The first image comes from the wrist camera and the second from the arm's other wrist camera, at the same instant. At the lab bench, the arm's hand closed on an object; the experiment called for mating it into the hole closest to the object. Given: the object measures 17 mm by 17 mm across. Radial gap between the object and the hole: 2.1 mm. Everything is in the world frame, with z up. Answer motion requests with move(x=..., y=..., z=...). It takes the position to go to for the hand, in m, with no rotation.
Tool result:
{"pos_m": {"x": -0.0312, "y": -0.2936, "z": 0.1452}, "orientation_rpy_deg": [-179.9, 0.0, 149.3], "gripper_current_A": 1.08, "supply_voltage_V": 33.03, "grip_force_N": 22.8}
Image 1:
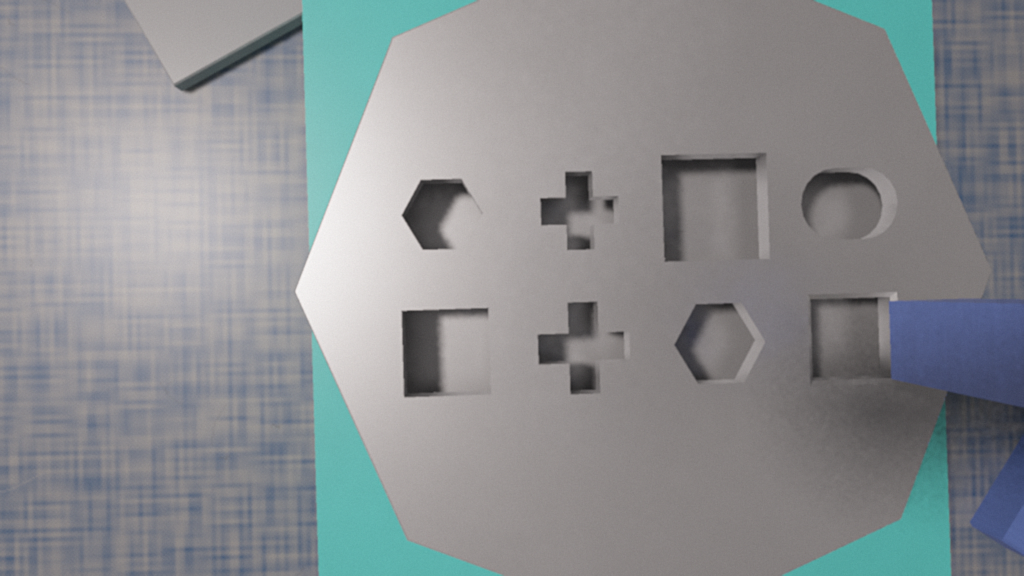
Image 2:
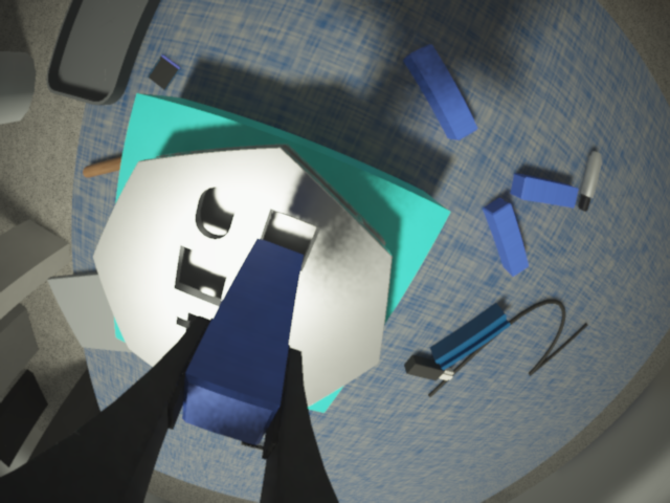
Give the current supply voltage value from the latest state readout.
33.03 V
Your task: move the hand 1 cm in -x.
move(x=-0.0412, y=-0.2936, z=0.1452)
